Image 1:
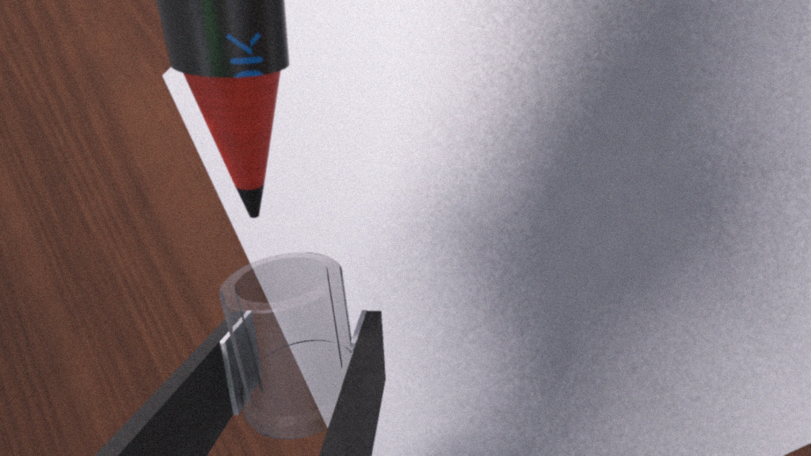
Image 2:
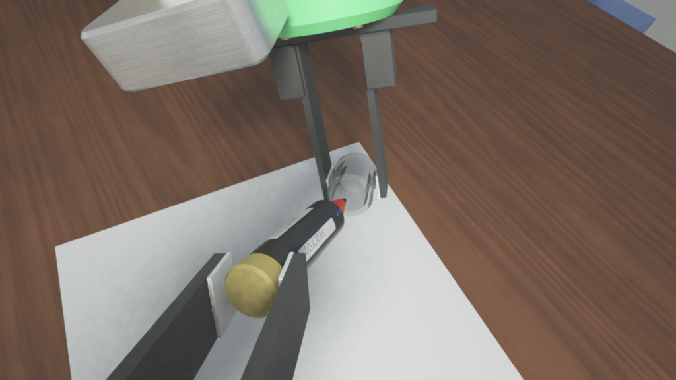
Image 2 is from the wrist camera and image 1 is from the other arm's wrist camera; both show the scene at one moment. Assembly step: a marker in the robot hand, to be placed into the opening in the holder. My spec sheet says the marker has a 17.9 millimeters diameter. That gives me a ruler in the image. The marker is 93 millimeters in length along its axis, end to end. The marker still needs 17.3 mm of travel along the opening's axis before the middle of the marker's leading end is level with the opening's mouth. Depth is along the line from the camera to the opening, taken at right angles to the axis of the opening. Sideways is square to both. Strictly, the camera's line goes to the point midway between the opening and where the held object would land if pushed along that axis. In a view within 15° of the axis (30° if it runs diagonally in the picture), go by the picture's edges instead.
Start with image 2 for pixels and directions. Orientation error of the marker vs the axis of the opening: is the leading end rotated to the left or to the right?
Right

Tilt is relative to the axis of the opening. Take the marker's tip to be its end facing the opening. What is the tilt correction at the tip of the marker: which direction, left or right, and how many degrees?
Left, 11°

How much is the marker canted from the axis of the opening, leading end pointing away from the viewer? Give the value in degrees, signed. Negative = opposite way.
6

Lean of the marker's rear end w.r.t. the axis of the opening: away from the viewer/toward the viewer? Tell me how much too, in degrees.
Toward, 6 deg

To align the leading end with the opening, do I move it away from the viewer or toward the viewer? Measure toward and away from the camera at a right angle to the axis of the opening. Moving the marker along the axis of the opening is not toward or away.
Away

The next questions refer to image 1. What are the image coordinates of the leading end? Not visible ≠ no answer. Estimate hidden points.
[254, 215]

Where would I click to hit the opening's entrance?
[282, 277]

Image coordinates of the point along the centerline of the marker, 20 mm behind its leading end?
[239, 116]

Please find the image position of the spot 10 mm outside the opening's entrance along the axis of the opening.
[274, 237]

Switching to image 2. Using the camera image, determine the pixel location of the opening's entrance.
[349, 195]

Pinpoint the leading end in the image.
[344, 199]

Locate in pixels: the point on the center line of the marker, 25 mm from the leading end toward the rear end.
[328, 215]

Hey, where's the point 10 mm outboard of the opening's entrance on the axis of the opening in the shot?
[347, 203]

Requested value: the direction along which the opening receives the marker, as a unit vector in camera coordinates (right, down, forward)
[0.16, -0.42, 0.89]

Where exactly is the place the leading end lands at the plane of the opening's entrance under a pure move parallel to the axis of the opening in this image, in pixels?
[349, 186]

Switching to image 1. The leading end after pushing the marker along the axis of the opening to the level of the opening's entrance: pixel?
[270, 292]
